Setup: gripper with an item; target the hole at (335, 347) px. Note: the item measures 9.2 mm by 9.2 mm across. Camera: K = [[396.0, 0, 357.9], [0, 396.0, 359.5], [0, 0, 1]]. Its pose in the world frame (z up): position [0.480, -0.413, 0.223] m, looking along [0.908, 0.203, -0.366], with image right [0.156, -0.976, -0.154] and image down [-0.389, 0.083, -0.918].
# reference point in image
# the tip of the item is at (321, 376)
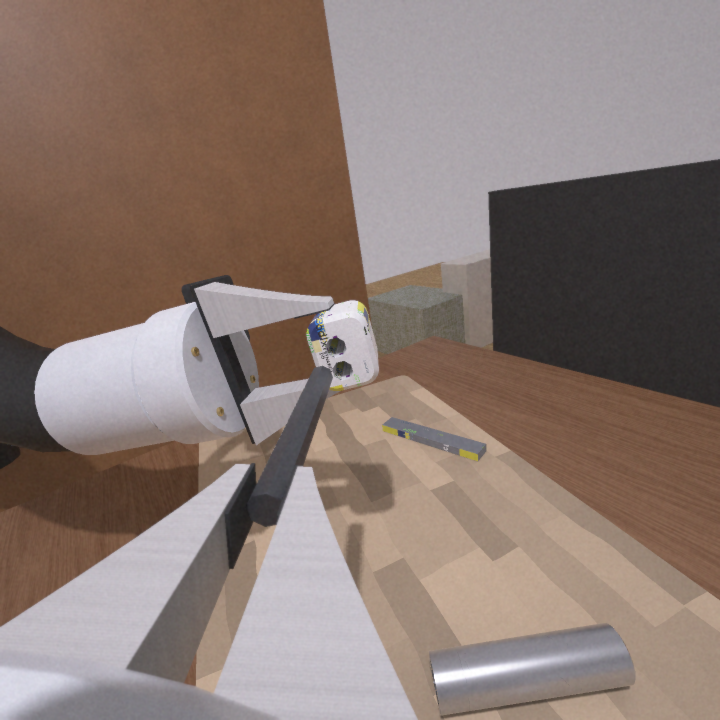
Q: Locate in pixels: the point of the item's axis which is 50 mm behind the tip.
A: (298, 433)

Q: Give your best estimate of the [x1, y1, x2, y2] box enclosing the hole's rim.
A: [325, 337, 346, 357]

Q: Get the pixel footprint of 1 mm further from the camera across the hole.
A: 2.0

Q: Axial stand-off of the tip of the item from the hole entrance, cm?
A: 1.60 cm

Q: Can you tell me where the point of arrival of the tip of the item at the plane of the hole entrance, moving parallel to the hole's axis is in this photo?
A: (325, 364)

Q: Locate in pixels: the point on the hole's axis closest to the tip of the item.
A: (332, 358)

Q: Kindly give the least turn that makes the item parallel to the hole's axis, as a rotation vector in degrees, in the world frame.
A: [0, 0, 2]

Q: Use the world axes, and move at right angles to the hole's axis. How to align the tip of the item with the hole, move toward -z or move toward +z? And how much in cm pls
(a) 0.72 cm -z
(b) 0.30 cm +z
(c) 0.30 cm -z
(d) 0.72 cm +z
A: d

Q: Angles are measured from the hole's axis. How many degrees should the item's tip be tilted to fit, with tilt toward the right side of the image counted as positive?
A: -2°

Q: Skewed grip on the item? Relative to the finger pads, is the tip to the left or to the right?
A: Right

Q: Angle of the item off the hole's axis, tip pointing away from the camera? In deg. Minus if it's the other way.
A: -1

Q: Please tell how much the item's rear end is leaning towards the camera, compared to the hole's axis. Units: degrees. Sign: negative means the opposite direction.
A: -1

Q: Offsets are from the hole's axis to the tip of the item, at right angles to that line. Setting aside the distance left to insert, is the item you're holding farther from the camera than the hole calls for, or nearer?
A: Farther

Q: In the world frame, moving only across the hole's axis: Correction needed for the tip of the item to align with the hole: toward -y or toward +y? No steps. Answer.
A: -y

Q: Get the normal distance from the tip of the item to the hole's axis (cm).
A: 0.95 cm
